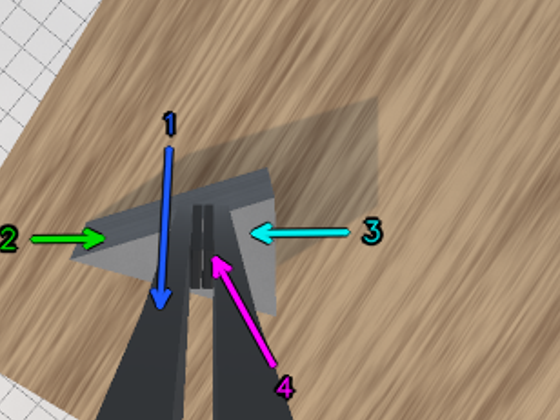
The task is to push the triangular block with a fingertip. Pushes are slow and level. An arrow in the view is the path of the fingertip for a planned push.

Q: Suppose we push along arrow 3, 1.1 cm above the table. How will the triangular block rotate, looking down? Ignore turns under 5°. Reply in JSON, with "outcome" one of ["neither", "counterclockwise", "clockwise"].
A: {"outcome": "neither"}

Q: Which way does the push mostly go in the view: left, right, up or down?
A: left
